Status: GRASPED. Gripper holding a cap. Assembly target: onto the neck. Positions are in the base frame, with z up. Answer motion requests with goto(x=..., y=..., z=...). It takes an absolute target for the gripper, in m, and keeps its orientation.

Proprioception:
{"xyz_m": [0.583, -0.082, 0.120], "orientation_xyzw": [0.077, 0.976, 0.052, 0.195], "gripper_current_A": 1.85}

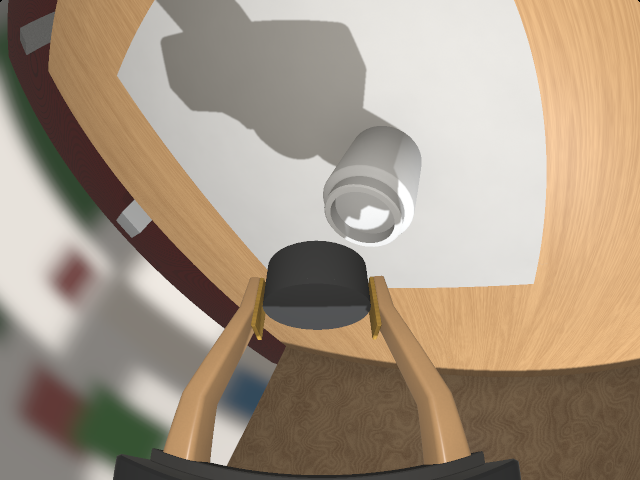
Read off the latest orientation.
[0.077, 0.976, 0.052, 0.195]
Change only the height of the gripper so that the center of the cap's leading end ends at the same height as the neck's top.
goto(x=0.583, y=-0.082, z=0.084)
